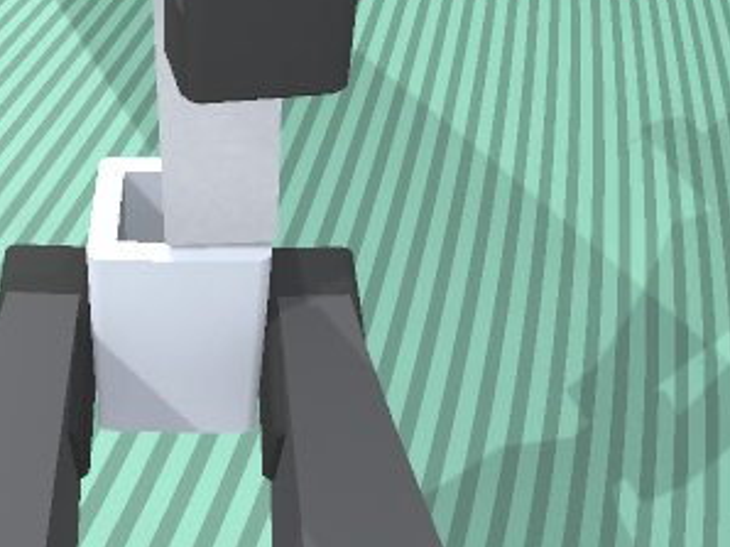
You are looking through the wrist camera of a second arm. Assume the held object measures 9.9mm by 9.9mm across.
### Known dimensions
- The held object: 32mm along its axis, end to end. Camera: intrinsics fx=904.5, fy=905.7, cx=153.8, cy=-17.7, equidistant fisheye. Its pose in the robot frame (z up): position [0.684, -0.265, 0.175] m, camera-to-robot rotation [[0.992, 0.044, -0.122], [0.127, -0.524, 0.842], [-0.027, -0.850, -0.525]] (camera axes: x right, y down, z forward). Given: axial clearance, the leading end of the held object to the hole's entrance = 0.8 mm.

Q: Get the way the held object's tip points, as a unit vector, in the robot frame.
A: [0.04, -0.15, -0.99]
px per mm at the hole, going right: 10.5
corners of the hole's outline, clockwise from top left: (123, 171), (236, 172), (242, 242), (116, 241)
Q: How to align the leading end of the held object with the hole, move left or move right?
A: left
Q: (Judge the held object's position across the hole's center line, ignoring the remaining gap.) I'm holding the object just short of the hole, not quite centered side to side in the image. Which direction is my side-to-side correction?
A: Leftward.
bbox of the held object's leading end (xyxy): [165, 177, 277, 245]
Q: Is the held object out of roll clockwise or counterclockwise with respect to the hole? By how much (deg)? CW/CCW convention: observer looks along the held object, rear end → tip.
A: counterclockwise, 0.5°
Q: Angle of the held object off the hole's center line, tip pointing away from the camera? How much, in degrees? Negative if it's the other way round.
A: 0.5
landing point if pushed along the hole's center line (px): (218, 216)
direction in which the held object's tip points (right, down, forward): [0.05, 0.92, 0.39]
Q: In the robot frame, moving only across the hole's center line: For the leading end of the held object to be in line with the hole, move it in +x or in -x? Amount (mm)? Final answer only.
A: -x, 3.8 mm
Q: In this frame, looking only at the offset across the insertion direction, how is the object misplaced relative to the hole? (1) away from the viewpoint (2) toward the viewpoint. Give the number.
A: 2
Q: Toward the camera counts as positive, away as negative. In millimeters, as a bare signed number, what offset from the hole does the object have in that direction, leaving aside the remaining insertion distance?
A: 1.6
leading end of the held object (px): (219, 210)
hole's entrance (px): (179, 205)
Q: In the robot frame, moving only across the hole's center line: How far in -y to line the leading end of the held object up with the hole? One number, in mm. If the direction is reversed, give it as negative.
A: -1.3
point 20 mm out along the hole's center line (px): (181, 14)
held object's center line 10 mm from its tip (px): (217, 118)
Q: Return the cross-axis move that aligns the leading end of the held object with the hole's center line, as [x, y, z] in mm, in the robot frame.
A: [-3.8, 1.3, -0.2]
